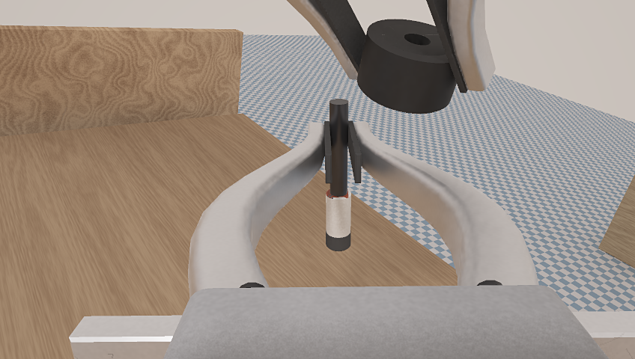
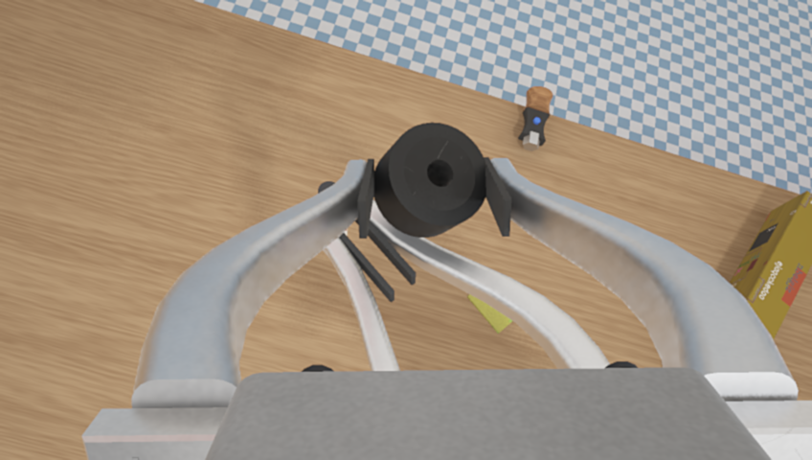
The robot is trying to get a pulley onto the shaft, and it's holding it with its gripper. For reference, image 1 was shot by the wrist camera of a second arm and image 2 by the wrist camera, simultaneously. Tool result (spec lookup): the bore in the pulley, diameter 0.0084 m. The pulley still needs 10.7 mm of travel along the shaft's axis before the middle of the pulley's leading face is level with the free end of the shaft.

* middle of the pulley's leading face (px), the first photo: (403, 89)
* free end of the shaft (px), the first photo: (339, 101)
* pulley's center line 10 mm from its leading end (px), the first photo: (410, 62)
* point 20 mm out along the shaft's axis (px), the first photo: (339, 49)
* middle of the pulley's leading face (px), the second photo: (419, 189)
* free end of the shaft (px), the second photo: (328, 191)
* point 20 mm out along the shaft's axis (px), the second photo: (326, 167)
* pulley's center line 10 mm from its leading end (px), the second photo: (430, 180)
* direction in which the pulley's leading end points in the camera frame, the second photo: [-0.33, 0.22, 0.92]
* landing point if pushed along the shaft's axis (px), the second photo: (416, 201)
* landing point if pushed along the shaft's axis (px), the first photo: (401, 119)

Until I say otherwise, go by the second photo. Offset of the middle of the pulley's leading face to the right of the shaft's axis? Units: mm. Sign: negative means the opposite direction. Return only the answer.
29.5

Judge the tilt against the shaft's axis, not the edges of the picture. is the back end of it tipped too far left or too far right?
right

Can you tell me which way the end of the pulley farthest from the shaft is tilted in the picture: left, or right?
Right

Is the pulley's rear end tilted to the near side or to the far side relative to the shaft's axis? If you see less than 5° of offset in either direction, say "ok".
ok

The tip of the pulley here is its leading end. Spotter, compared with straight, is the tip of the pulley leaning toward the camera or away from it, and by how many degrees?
Away from the camera, 3°

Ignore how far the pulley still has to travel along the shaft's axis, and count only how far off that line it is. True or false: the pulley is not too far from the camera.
True

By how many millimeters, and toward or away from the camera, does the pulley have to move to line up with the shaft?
1.2 mm away from the camera.
